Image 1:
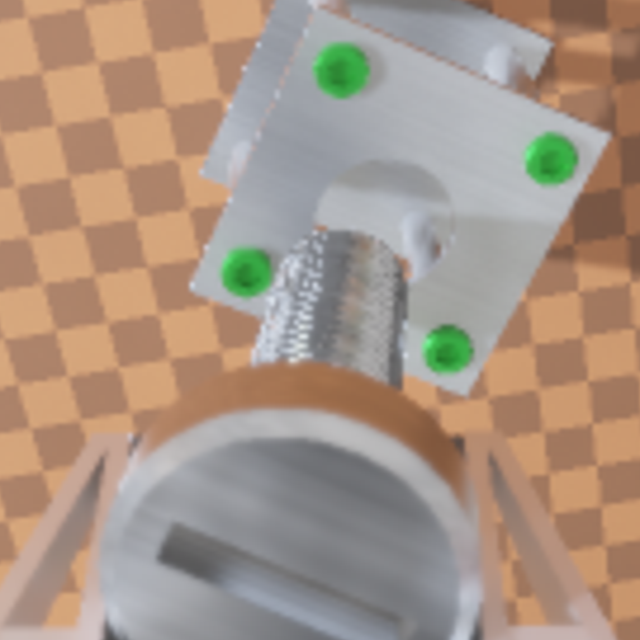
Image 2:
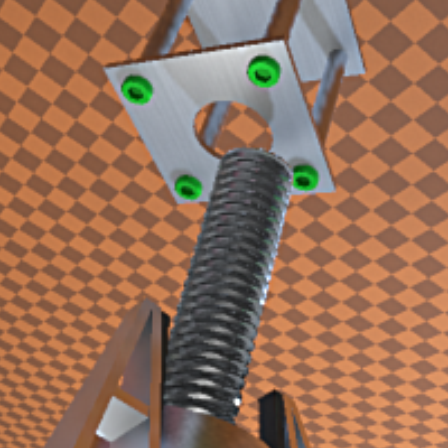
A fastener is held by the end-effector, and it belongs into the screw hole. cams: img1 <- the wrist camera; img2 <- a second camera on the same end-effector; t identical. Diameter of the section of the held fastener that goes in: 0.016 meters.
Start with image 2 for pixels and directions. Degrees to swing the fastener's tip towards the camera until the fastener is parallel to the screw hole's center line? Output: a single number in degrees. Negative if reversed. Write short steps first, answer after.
Tip at (257, 170)
50 mm back along its center line: (198, 393)
If it were straight, that would be at (189, 375)
The difference has a component of 16.9 px away from the camera
At about 2.78 px/mm, that's 16.9 / 2.78 = 6.1 mm
Its back end leans asin(6.1 / 50) = 7° that way, so its tip points towards the camera
Answer: -7
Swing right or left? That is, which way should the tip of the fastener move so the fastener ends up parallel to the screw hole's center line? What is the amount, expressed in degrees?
right, 3°
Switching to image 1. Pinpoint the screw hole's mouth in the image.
(385, 225)
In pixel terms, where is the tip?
(342, 287)
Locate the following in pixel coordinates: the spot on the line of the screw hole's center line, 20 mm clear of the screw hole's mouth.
(398, 292)
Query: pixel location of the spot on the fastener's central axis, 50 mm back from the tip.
(307, 478)
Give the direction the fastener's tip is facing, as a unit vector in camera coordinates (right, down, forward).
[0.05, -0.39, 0.92]
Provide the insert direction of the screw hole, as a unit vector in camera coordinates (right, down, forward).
[-0.06, -0.46, 0.89]
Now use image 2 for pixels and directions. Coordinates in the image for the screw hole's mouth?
(232, 133)
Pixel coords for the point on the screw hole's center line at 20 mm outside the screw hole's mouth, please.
(207, 202)
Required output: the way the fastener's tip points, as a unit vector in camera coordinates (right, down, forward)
[0.21, -0.87, 0.45]
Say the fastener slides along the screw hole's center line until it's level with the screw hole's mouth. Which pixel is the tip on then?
(266, 142)
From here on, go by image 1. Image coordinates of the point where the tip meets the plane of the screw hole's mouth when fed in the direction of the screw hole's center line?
(338, 260)
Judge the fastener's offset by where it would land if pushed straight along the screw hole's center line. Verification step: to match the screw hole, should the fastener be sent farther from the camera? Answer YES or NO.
NO
